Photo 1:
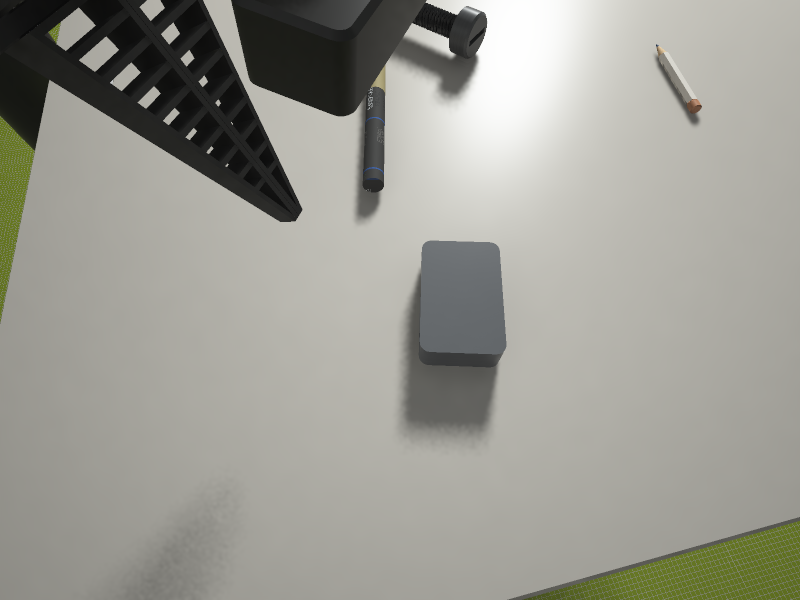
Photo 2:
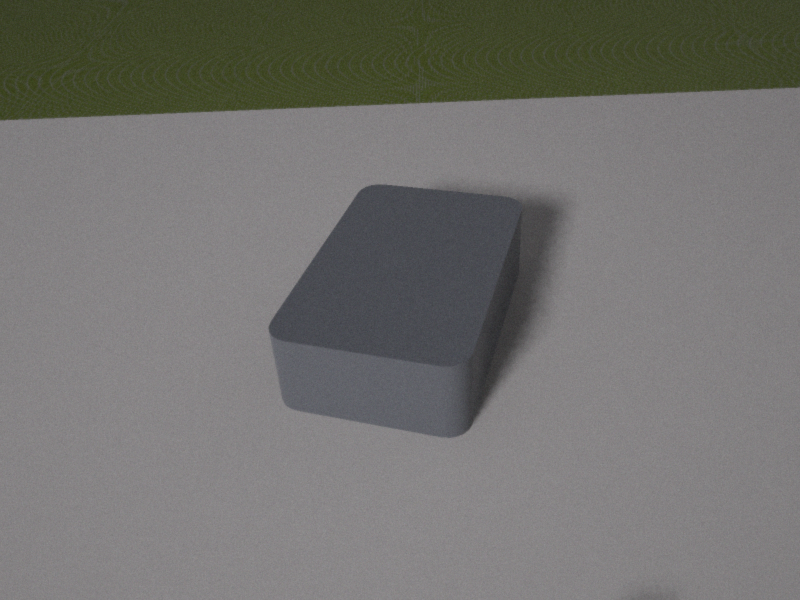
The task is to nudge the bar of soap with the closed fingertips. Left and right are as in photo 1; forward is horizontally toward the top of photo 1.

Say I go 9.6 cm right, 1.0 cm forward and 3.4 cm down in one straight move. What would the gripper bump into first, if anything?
Nothing
